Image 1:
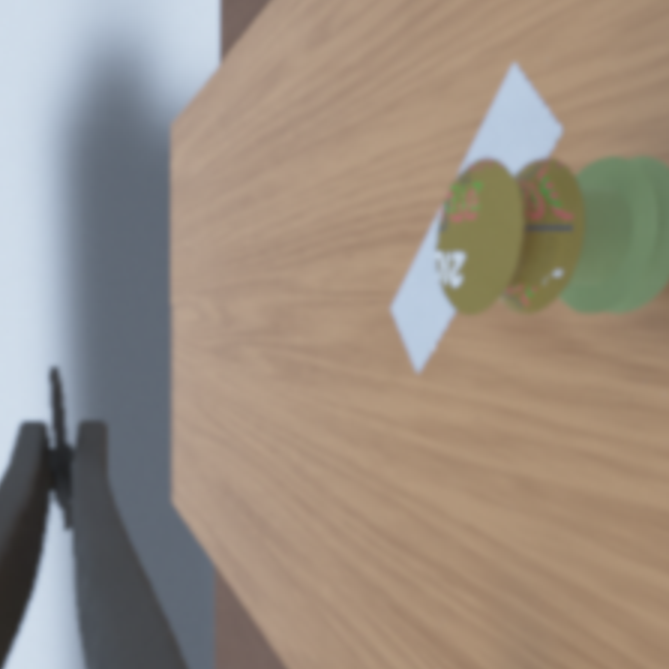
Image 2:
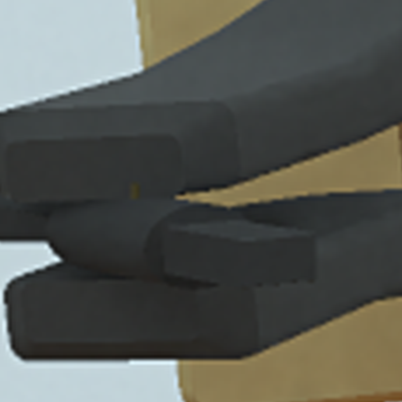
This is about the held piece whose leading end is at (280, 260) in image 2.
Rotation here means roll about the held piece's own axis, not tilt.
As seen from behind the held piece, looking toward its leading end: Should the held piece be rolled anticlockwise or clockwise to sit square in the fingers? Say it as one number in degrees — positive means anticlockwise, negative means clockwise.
-5

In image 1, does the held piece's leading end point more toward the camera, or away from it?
away

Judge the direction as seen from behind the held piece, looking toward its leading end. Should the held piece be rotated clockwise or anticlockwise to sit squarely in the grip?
clockwise

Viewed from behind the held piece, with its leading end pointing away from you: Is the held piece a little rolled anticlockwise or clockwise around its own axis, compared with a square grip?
anticlockwise
